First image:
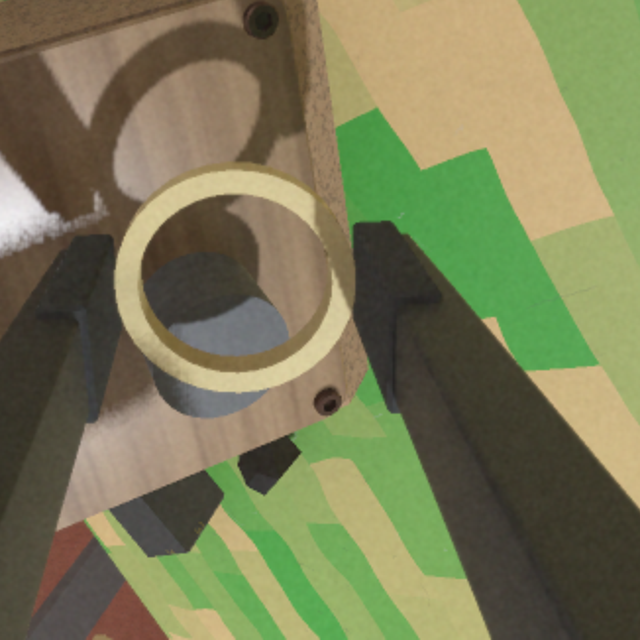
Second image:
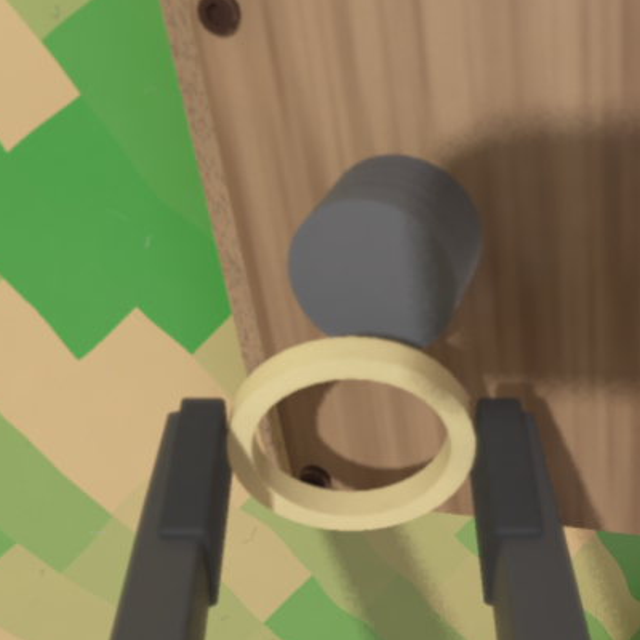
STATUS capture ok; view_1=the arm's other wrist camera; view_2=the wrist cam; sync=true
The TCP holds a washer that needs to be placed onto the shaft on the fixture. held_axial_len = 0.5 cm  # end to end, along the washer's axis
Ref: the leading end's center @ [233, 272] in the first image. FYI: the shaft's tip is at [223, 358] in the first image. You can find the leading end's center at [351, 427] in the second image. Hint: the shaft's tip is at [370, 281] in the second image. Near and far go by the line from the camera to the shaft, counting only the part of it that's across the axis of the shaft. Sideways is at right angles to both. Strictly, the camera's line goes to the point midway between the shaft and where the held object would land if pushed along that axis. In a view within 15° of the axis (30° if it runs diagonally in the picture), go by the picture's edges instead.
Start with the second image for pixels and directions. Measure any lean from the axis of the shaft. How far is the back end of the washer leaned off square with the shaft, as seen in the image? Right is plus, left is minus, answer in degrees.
20°

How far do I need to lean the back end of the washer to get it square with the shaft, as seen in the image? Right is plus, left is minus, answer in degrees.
-20°

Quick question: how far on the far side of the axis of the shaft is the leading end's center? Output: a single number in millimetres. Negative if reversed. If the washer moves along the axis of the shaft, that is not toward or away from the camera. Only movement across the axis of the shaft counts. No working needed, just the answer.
18.6

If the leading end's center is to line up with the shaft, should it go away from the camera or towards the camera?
Towards
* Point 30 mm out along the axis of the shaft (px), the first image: [299, 491]
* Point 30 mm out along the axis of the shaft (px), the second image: [288, 408]
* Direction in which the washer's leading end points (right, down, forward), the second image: [-0.02, -0.66, 0.75]
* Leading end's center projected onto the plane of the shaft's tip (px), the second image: [366, 399]
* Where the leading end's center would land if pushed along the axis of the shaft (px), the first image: [218, 251]
